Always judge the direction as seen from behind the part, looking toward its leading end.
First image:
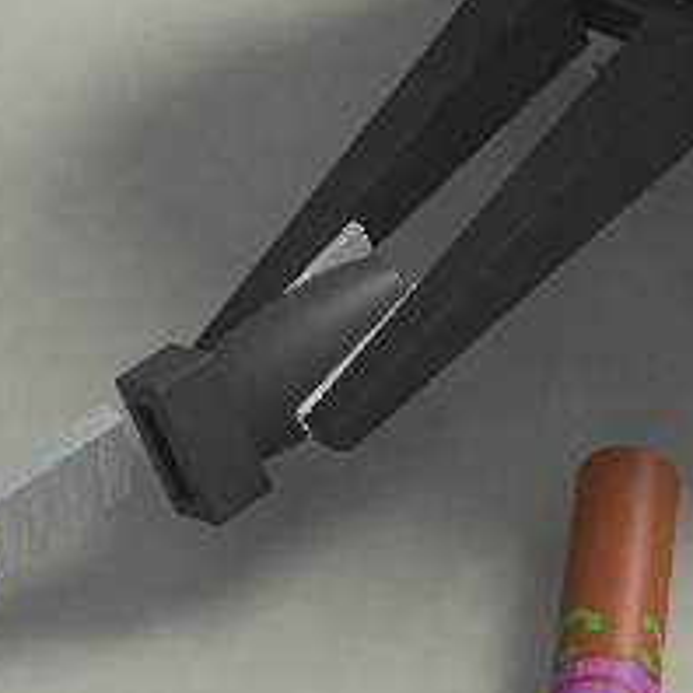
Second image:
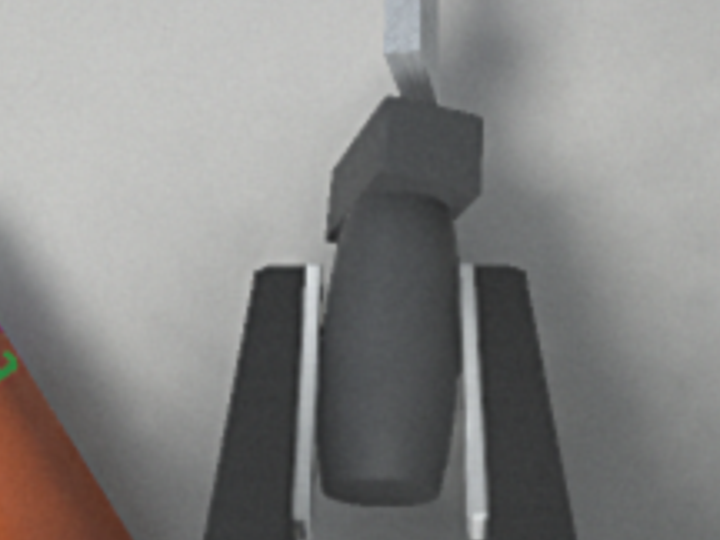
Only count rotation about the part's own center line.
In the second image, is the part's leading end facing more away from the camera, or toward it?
away
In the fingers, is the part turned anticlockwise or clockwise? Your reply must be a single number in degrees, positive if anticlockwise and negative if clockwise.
-19
